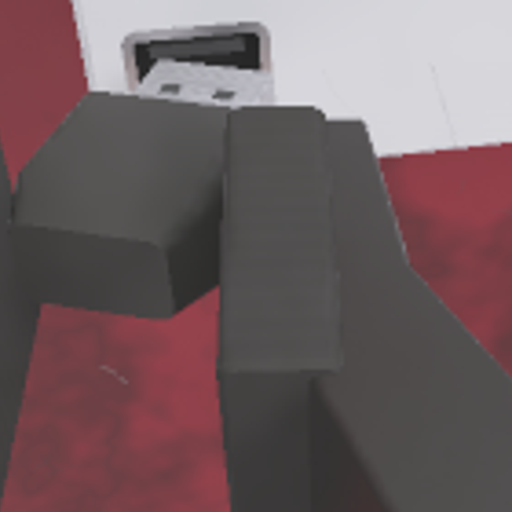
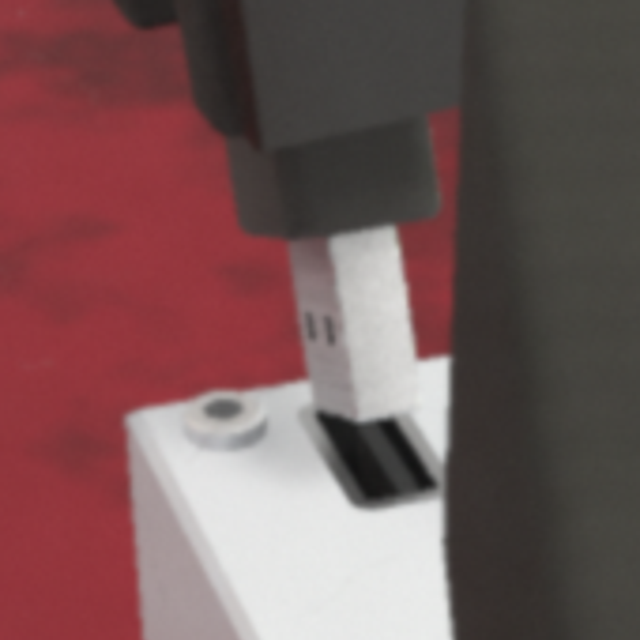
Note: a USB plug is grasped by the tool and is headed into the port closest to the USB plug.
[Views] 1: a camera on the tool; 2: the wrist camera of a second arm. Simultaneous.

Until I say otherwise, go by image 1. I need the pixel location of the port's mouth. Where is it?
(198, 60)

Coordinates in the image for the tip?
(218, 85)

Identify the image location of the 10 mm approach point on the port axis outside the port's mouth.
(208, 107)

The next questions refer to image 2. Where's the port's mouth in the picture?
(375, 450)

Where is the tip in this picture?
(367, 409)

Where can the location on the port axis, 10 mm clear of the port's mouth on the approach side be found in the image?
(371, 316)

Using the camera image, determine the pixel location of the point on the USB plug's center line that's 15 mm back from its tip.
(331, 179)

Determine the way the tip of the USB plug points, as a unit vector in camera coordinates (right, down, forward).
[0.14, 0.97, 0.21]

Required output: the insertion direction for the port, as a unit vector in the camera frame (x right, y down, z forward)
[0.00, 0.82, 0.57]

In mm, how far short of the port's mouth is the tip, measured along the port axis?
4.1 mm

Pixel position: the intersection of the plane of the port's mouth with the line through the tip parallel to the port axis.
(368, 463)

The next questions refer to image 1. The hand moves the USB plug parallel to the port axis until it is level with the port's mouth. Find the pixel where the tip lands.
(213, 67)

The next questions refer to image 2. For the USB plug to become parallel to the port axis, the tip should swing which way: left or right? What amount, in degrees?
left, 7°

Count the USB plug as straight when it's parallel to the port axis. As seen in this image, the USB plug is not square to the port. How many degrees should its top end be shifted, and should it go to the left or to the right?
7 degrees, to the right

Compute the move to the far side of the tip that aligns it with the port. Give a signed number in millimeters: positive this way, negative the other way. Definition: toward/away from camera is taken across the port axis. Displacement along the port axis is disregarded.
1.7

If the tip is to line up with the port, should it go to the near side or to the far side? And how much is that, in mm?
far side, 1.7 mm

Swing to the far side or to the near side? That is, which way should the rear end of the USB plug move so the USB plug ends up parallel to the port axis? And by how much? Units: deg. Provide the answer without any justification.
near side, 23°
